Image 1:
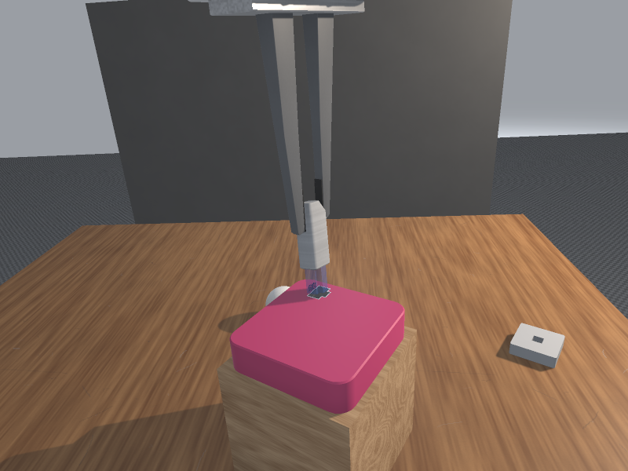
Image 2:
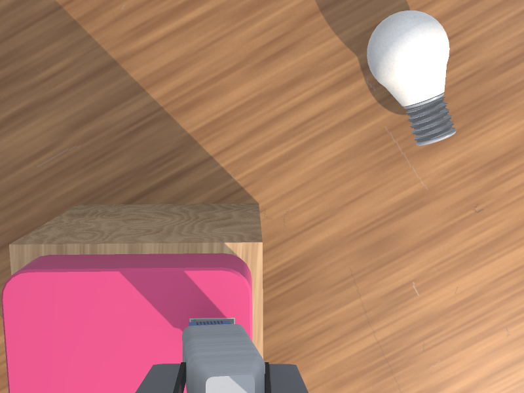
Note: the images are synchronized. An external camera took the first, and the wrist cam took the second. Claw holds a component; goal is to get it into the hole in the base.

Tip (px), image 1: x=317, y=290
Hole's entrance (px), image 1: x=318, y=292
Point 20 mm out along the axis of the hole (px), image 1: x=317, y=261
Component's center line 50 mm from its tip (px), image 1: x=309, y=204
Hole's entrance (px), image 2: x=212, y=331
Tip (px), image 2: x=209, y=332
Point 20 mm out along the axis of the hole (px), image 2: x=207, y=360
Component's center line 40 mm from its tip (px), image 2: x=224, y=375
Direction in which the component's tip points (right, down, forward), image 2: [-0.17, -0.02, 0.99]
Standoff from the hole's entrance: 1 mm
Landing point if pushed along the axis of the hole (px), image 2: x=209, y=330
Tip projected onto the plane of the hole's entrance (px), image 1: x=317, y=293
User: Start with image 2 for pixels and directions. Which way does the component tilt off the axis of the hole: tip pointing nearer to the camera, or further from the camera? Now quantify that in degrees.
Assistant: Further, 10°
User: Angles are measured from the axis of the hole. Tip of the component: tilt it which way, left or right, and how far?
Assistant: 7° to the right
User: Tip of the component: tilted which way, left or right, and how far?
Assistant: 7° to the left
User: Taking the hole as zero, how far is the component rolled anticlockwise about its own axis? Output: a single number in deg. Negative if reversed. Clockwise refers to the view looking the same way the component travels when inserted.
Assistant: -1
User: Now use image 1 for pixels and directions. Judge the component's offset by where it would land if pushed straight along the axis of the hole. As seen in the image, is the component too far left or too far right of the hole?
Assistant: Too far left
